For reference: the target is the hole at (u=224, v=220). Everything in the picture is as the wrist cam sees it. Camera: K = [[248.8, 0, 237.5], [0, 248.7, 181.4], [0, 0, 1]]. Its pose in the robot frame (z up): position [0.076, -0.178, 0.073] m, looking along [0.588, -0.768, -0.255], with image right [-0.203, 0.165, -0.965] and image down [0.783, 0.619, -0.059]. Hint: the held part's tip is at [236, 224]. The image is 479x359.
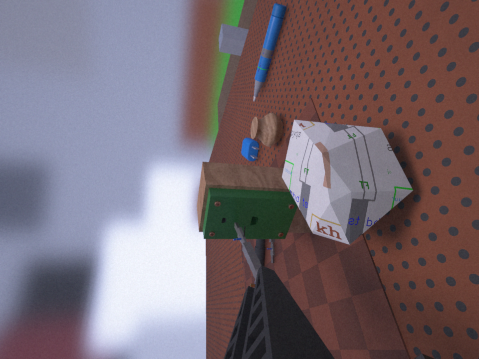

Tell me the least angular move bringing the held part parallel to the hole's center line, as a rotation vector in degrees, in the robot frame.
[5, 0, -6]
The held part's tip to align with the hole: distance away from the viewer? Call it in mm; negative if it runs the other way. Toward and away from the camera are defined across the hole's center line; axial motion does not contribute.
-5.0
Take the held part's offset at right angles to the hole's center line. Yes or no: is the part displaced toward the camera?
No
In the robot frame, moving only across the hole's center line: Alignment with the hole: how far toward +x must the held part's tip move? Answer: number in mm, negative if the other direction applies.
-2.1
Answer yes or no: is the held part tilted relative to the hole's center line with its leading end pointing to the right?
No
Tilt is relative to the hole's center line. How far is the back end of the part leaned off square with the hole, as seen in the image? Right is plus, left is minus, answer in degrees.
6.7°
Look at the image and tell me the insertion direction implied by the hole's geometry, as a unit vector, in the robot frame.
[0.10, -0.99, 0.00]
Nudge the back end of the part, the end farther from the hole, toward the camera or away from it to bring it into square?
Away from it
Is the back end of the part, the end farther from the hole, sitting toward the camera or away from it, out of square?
Toward the camera
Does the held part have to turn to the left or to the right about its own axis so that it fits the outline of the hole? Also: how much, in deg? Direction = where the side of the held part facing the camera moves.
Unclear from this view: somewhere between 17.0° left and 32.0° right. I'd look again from closer, or from another side.
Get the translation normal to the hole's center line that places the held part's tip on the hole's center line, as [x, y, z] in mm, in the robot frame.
[-2.1, -0.2, 8.8]
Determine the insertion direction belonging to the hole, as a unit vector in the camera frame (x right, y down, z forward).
[-0.18, -0.54, 0.82]
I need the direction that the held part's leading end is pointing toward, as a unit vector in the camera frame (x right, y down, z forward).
[-0.29, -0.45, 0.85]
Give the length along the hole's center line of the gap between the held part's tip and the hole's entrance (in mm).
1.8
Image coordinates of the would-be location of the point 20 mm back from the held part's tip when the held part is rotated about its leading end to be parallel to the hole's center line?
[241, 245]
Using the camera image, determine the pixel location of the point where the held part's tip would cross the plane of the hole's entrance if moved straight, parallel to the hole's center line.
[235, 222]
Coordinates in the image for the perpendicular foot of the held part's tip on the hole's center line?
[224, 222]
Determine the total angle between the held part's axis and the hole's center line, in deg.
7.8
